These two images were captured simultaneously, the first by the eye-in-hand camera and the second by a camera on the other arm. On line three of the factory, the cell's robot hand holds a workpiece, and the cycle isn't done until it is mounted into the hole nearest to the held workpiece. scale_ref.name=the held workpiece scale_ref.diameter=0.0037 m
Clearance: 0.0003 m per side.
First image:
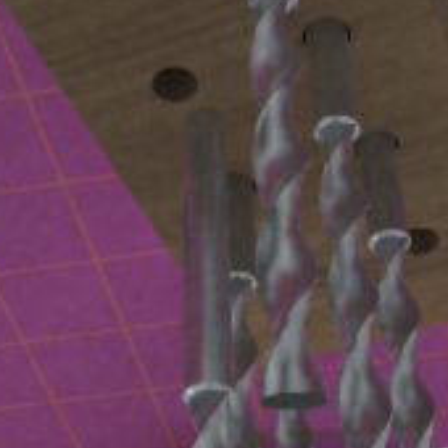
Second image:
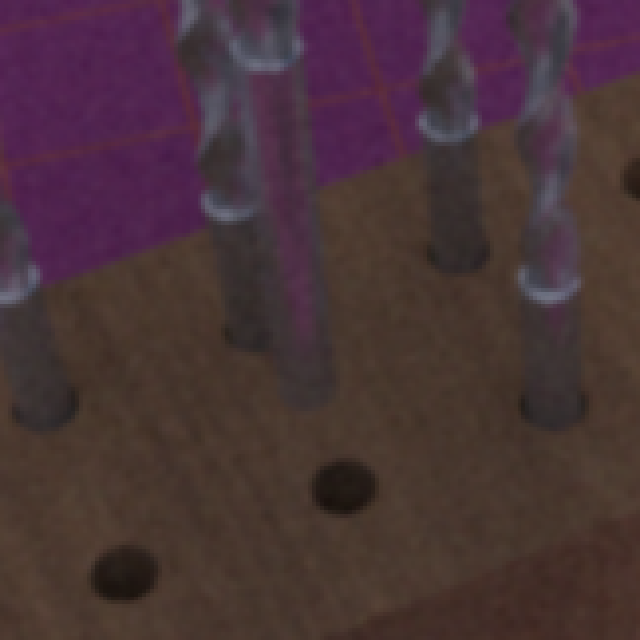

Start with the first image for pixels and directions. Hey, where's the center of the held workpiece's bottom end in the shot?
(203, 120)
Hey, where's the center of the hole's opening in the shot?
(175, 84)
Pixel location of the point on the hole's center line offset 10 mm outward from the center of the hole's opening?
(172, 160)
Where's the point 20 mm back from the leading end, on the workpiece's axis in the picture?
(207, 301)
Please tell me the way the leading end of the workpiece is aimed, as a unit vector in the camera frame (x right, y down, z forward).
[-0.02, -0.71, 0.70]
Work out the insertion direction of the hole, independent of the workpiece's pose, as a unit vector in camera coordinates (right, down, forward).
[0.00, -0.69, 0.72]
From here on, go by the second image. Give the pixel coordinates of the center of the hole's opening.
(344, 487)
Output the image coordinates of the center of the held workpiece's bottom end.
(308, 391)
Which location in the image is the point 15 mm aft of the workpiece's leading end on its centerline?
(288, 225)
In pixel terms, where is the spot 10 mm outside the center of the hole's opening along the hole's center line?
(329, 390)
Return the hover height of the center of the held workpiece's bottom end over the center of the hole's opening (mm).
6.7
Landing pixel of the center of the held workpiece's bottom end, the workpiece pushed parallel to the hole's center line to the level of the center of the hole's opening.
(318, 455)
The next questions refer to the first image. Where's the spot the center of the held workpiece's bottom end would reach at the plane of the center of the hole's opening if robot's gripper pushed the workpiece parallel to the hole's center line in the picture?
(203, 71)
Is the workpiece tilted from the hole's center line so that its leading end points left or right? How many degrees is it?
1 degree left
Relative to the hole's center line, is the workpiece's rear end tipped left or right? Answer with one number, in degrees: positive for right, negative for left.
1
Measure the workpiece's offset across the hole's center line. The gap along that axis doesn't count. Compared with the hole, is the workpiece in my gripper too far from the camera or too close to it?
It's too close to the camera.
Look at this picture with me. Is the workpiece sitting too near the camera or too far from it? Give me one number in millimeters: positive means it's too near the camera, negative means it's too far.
+1.7 mm
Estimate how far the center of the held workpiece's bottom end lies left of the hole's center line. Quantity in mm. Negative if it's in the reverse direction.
-2.6
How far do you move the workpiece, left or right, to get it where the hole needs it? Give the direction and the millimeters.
2.6 mm left
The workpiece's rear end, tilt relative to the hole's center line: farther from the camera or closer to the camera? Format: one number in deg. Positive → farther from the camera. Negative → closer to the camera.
1
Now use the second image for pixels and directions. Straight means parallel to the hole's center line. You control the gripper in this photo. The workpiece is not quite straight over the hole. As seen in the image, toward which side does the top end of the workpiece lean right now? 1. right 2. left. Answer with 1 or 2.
1
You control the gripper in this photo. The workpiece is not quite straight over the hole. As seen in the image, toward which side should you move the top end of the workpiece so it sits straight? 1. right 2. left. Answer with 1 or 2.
2
